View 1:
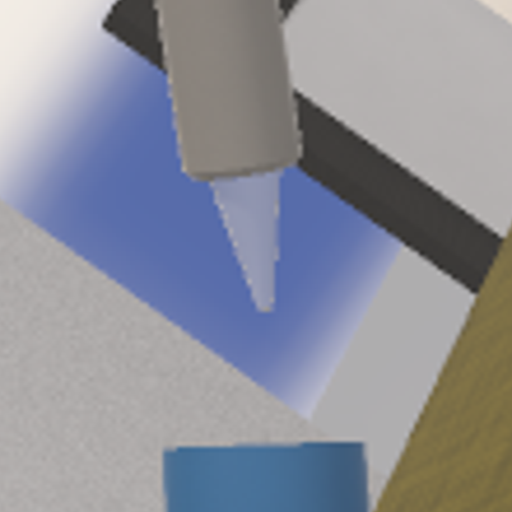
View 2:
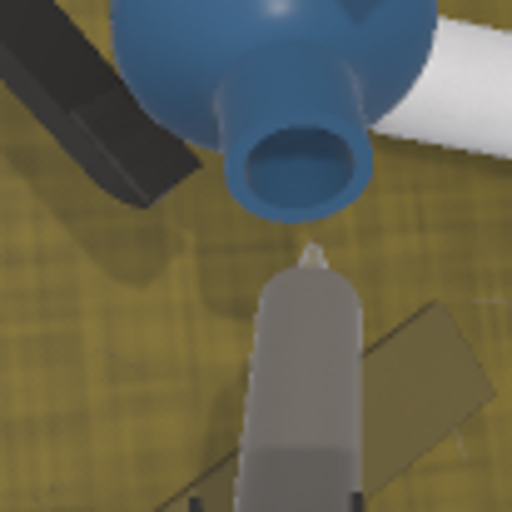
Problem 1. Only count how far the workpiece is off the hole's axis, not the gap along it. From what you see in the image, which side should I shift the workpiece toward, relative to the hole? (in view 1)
The left

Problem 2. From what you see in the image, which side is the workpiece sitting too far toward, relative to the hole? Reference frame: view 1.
The right

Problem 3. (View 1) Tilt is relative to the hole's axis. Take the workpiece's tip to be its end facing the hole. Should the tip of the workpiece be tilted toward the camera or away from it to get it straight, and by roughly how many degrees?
Toward the camera, 17°

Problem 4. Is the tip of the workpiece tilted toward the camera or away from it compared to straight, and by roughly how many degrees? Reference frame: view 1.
Away from the camera, 17°

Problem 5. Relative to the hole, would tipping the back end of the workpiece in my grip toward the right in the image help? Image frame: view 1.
Yes

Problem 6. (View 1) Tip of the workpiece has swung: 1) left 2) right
2

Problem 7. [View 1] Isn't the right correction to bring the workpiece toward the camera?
Yes
